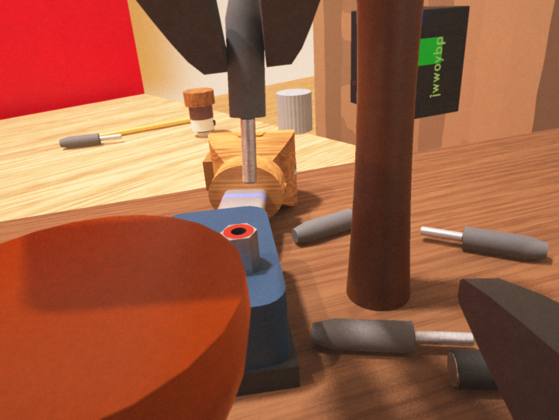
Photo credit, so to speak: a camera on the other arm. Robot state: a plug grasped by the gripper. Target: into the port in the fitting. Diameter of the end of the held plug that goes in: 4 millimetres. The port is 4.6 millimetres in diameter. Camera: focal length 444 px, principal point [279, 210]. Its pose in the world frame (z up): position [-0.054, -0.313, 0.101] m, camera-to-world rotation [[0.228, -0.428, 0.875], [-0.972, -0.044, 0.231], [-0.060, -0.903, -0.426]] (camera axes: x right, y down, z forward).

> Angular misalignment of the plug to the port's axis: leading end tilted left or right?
left
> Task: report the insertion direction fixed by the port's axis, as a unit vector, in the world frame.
[0.00, 0.00, -1.00]
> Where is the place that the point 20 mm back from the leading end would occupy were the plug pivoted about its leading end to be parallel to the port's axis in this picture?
[243, 110]
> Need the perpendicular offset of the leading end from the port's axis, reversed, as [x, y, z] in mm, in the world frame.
[-1.4, 4.4, 0.0]
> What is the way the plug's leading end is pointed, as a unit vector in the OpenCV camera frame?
[0.01, 0.96, 0.29]
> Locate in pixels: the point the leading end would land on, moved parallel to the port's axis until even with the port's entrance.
[254, 229]
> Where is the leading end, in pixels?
[250, 182]
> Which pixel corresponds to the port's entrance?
[238, 231]
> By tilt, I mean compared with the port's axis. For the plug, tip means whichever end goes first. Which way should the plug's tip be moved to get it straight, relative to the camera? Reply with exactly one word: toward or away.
away
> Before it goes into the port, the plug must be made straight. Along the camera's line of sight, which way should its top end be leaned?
Toward the camera
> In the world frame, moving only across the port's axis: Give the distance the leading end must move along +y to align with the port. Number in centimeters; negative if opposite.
0.44
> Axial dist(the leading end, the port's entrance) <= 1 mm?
no
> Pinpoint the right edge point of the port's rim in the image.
[246, 230]
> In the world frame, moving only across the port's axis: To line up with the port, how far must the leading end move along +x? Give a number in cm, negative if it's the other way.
-0.14
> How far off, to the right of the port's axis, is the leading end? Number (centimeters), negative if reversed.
0.46
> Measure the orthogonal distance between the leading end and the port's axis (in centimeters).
0.46
